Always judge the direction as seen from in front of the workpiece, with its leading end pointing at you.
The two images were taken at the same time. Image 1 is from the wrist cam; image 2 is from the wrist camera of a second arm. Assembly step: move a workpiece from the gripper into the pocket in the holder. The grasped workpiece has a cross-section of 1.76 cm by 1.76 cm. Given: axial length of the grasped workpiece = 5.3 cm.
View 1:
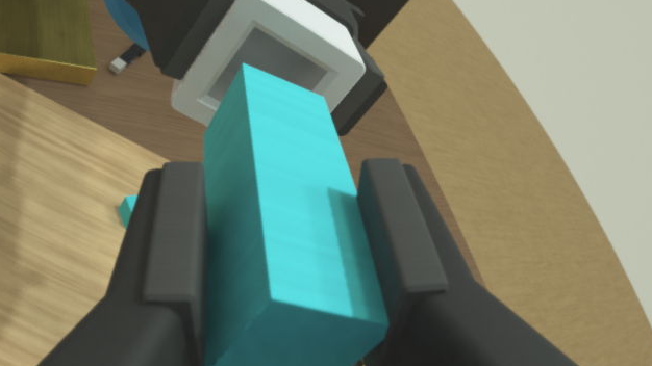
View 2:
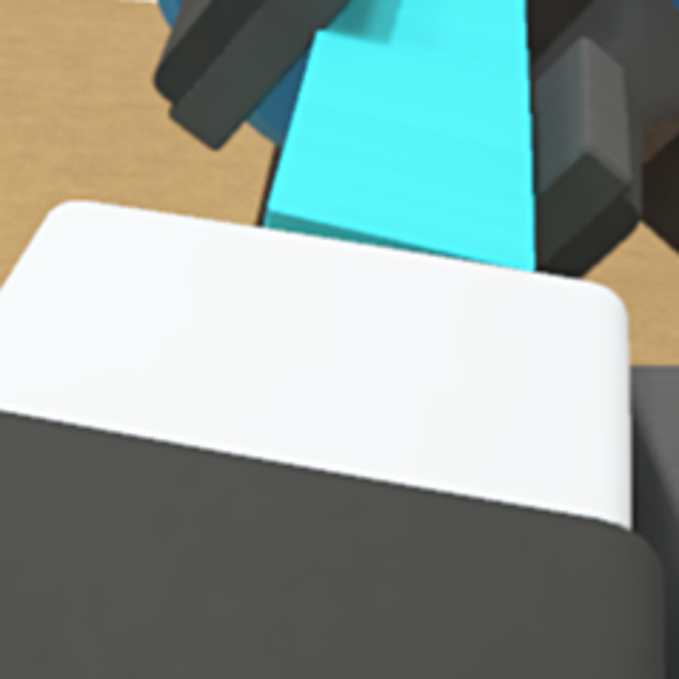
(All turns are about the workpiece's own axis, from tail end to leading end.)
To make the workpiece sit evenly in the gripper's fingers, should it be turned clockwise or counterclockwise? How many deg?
clockwise, 27°
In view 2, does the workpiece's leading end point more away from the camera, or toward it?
toward
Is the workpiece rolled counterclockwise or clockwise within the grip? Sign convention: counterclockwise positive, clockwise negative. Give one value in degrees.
27
